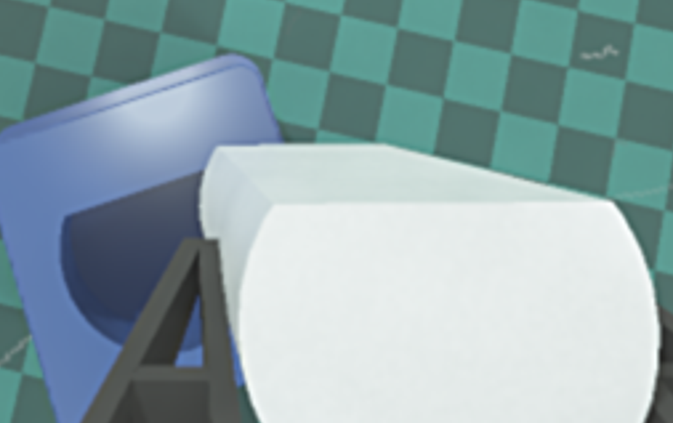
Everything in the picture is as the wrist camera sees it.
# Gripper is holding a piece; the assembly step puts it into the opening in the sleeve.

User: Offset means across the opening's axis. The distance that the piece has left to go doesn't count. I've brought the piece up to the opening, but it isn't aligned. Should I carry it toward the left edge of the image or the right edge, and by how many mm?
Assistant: The left edge, 20.3 mm

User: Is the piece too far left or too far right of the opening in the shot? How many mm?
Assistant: Right, 20.3 mm

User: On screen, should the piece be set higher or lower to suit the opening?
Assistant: lower

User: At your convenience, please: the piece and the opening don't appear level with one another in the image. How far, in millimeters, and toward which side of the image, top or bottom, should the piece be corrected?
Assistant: Toward the bottom, 6.6 mm

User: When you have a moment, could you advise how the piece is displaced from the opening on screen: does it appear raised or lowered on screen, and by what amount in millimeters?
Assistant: Raised, 6.6 mm

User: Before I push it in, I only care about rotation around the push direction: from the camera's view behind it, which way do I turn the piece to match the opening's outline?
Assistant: Counterclockwise

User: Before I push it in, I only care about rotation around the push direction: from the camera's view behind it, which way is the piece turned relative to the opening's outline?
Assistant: Clockwise
